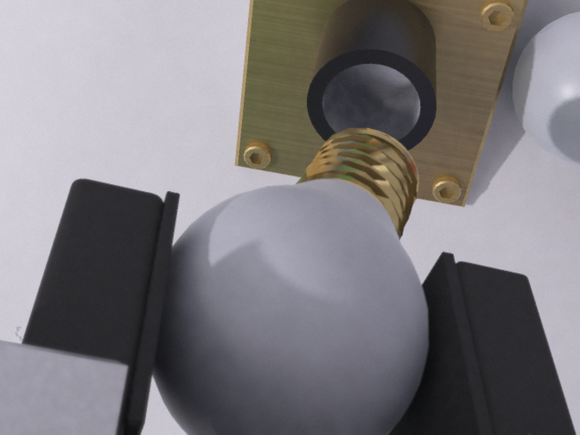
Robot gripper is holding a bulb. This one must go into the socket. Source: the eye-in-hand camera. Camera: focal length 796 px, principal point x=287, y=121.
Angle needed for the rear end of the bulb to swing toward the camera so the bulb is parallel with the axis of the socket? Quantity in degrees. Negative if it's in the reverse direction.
-6
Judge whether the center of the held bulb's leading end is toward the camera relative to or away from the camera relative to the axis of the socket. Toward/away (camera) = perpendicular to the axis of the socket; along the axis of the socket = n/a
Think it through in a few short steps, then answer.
Leading end at x=367, y=173, socket at x=370, y=106
Gap along the axis ≈ 26.7 mm
Pushed straight in, it lands at x=377, y=86
Its miss has a component of 20.3 px toward the camera
Scale that way ≈ 4.61 px/mm
Offset = 20.3 / 4.61 = 4.4 mm
Answer: Toward
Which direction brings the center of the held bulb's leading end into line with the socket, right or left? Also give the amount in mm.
0.7 mm left
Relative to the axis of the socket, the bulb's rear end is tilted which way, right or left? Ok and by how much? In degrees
12° left
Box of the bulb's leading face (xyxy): [320, 129, 416, 216]
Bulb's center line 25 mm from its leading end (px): x=318, y=266
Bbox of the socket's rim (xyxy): [322, 63, 420, 146]
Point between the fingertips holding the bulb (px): x=287, y=281
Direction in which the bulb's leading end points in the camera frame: [0.34, -0.42, 0.84]
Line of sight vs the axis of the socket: 32°
